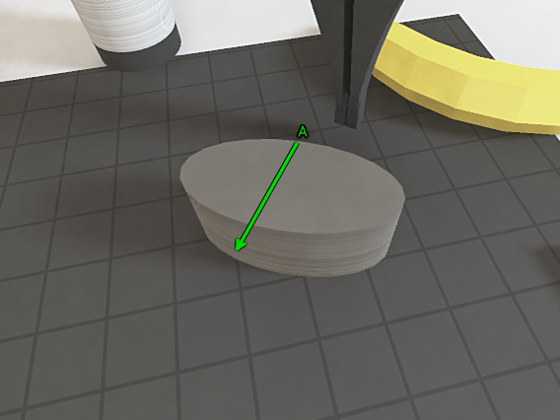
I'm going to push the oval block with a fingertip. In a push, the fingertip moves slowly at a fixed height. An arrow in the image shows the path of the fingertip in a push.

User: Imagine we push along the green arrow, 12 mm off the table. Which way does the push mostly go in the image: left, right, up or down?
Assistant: down

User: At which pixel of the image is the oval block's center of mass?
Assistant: (291, 209)

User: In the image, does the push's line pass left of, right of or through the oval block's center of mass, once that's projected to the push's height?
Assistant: Left of it

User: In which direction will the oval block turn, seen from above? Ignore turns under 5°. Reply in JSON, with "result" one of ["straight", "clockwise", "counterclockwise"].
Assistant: {"result": "counterclockwise"}
